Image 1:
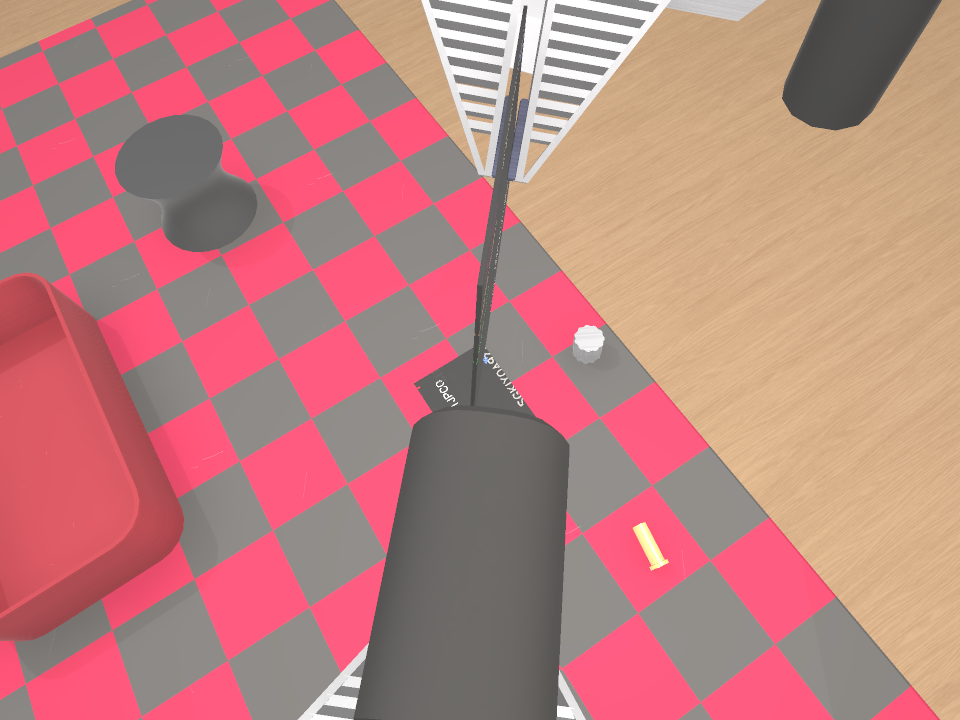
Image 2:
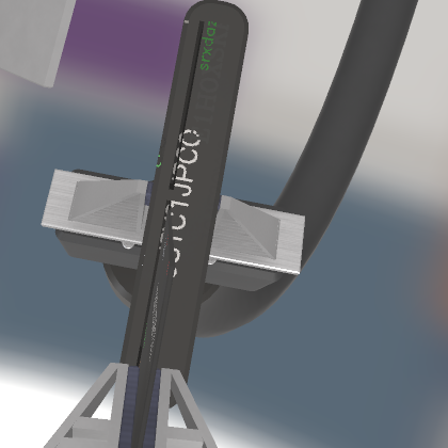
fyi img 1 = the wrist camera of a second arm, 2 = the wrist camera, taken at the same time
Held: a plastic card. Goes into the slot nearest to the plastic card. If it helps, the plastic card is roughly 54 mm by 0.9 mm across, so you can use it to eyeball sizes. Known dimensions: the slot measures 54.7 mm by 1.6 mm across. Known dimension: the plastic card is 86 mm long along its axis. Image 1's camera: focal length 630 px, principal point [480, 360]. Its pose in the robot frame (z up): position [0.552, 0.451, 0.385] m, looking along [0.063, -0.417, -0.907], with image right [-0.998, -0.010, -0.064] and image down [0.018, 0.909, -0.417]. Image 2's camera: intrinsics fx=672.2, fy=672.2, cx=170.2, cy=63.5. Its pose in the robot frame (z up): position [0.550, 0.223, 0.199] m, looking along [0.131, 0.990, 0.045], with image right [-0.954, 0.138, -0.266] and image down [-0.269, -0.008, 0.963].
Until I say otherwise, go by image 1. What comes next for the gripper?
It's lined up and straight, so guide it straight in.

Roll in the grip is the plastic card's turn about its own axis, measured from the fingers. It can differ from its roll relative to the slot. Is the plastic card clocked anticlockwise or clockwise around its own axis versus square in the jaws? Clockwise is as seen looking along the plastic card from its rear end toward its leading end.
clockwise
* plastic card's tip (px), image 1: [474, 374]
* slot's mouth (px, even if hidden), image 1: [454, 499]
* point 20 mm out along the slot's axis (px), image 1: [469, 399]
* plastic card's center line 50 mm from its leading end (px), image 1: [501, 198]
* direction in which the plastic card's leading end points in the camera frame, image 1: [-0.12, 0.83, -0.55]
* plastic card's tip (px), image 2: [151, 309]
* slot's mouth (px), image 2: [152, 288]
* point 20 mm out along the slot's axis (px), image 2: [151, 304]
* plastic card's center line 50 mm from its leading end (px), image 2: [145, 371]
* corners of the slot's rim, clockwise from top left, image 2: [166, 202], [171, 203], [139, 378], [134, 377]
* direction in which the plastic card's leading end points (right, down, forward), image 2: [-0.01, 0.12, 0.99]
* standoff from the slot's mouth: 25.6 mm
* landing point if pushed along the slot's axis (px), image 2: [153, 289]
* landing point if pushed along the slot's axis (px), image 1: [455, 499]
